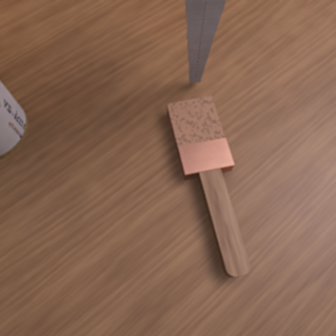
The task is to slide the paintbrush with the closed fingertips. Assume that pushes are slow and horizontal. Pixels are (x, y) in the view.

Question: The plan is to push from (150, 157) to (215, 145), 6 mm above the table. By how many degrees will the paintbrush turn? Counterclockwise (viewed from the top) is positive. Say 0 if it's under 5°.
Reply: -25
